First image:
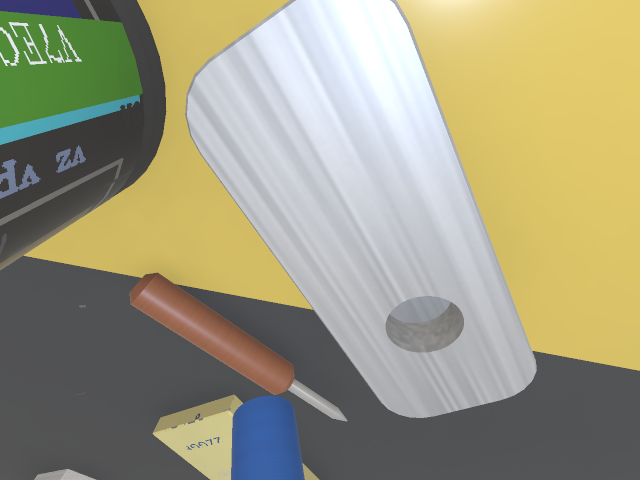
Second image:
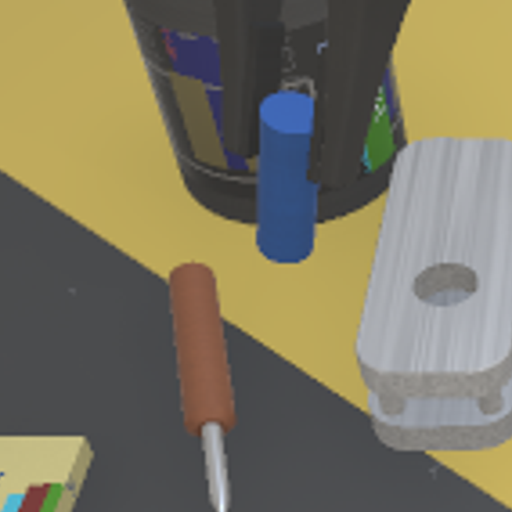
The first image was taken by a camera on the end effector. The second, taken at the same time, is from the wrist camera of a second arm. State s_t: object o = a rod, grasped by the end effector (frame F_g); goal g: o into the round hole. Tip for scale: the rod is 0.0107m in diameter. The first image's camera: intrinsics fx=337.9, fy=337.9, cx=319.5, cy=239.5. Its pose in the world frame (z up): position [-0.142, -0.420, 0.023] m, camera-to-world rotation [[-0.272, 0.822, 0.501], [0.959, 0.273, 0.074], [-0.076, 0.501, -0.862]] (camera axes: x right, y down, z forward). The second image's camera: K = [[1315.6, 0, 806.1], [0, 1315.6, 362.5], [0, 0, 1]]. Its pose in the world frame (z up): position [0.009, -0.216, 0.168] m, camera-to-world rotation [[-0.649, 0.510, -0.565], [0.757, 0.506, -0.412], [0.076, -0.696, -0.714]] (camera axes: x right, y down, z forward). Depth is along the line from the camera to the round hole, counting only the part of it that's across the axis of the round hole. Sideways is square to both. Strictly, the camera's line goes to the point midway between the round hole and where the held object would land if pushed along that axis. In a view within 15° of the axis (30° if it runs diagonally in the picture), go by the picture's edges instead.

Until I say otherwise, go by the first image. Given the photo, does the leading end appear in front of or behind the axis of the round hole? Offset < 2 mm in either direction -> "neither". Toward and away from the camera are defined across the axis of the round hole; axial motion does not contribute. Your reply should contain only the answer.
behind
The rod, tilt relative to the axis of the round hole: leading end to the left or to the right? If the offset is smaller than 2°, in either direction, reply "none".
left
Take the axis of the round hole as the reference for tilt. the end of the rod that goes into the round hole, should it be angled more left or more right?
right
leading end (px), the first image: (264, 416)
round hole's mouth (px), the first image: (424, 325)
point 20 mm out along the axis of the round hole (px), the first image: (455, 443)
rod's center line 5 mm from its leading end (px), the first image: (265, 445)
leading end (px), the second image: (285, 243)
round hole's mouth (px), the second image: (445, 284)
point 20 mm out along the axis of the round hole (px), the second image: (433, 209)
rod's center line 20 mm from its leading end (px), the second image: (288, 174)
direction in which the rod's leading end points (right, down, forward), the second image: [-0.33, 0.59, 0.74]
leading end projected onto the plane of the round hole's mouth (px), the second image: (295, 279)
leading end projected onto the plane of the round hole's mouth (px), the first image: (274, 369)
